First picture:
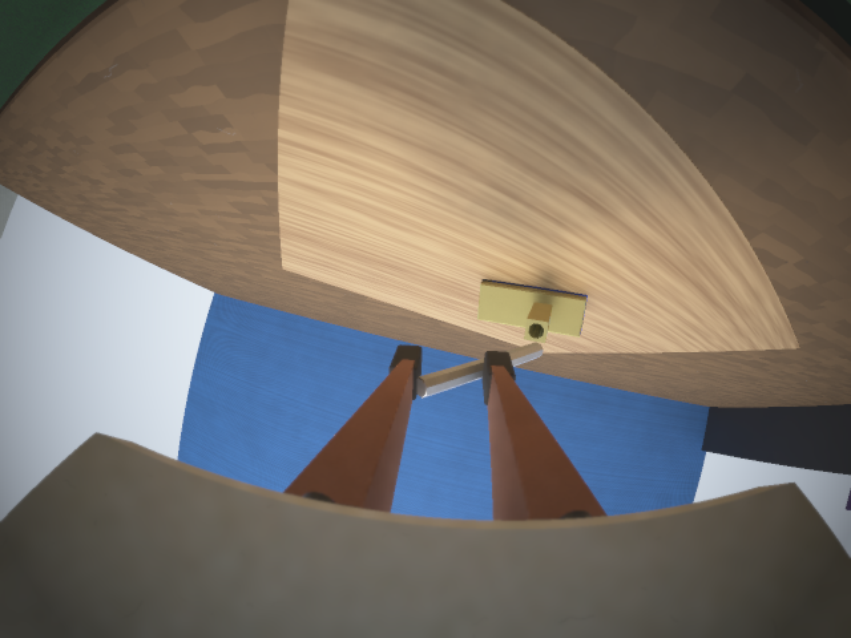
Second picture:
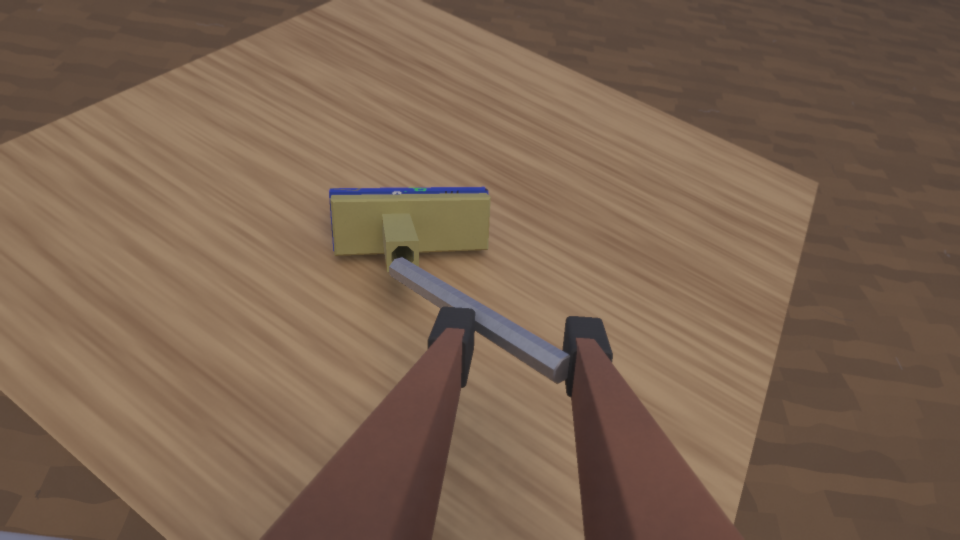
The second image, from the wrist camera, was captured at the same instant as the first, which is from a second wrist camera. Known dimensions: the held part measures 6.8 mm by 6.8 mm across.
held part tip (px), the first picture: (537, 349)
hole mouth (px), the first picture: (536, 331)
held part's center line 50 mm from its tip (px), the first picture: (458, 375)
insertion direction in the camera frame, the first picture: [0.40, -0.28, 0.88]
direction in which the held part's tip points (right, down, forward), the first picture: [0.79, -0.12, 0.61]
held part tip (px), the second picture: (397, 267)
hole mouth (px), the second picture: (402, 256)
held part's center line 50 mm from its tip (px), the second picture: (509, 336)
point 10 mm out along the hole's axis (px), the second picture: (405, 267)
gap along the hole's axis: 17.6 mm
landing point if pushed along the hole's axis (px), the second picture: (394, 249)
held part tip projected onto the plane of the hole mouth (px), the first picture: (540, 337)
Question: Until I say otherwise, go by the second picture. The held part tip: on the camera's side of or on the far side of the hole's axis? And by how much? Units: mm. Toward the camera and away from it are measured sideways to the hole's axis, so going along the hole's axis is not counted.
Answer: camera's side, 3.3 mm
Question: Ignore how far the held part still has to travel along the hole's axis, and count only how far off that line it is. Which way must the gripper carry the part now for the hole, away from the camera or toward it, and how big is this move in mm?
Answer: Away from the camera, 3.3 mm.
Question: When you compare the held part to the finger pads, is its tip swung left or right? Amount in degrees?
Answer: left, 47°
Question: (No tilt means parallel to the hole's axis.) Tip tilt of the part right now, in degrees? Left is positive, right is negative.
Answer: +28°
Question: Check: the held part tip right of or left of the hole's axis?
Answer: left
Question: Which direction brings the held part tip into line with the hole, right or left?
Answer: right
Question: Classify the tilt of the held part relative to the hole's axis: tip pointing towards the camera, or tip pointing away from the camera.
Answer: towards
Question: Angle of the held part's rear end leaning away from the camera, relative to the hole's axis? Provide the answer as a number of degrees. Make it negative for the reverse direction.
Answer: 8
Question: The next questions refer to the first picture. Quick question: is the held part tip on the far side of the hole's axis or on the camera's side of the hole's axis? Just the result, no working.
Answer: far side
